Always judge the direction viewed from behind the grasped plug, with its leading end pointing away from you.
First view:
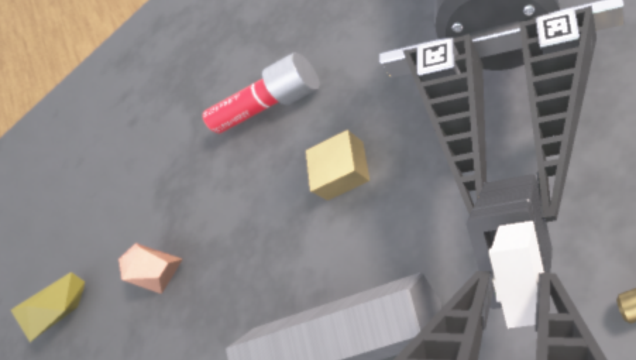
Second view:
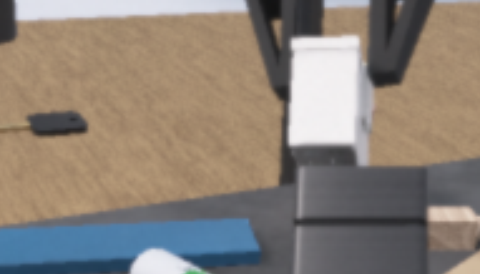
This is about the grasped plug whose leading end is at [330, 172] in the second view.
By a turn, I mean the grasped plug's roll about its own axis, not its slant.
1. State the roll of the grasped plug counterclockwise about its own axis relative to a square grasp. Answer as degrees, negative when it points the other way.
11
